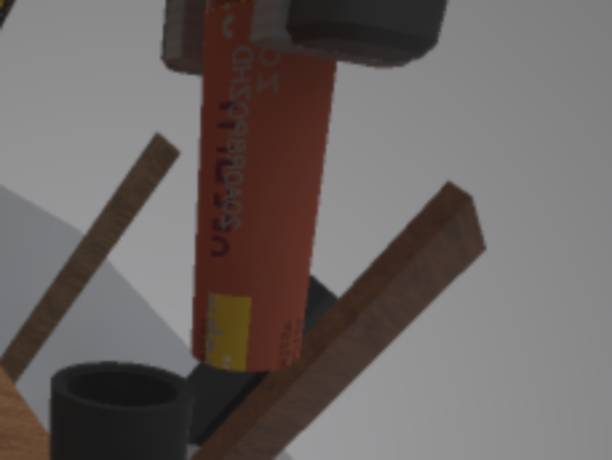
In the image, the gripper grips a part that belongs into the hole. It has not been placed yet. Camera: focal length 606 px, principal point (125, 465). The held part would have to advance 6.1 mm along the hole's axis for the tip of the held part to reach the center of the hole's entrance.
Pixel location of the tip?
(244, 354)
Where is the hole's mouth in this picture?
(123, 383)
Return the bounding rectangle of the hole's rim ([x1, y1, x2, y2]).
[67, 366, 178, 403]
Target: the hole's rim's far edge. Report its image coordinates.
(129, 367)
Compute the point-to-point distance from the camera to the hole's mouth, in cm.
11.9 cm
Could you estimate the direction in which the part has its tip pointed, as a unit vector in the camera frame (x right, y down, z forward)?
[0.01, 0.88, 0.48]
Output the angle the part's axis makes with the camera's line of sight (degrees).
72.0 degrees
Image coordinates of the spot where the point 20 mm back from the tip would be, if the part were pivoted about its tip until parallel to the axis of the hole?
(261, 248)
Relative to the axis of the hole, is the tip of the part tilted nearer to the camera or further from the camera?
Further
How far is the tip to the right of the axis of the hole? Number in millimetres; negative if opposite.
23
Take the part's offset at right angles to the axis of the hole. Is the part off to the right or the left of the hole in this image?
The right
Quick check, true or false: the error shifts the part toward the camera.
False
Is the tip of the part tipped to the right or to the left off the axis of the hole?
Right
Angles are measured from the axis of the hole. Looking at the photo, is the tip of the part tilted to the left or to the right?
To the right.
